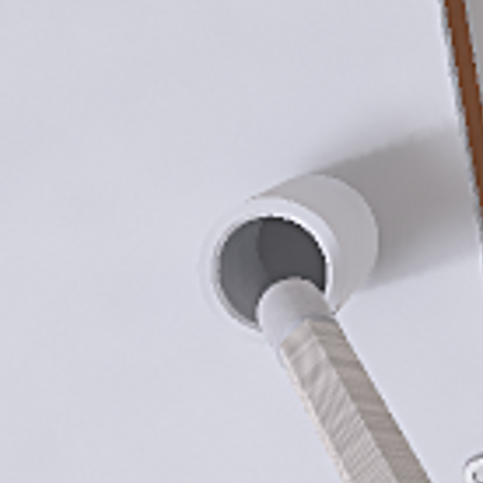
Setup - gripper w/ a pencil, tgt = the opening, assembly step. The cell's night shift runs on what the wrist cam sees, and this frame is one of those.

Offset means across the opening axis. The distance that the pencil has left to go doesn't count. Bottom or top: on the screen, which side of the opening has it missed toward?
bottom
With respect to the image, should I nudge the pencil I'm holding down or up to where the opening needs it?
up
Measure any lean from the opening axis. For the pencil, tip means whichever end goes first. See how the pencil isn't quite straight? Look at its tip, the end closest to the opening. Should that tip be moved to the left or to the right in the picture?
Right
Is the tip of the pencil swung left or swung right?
It's swung left.
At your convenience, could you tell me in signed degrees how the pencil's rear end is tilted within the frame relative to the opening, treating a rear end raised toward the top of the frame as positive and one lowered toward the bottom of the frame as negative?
-19°
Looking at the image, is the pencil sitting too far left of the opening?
No
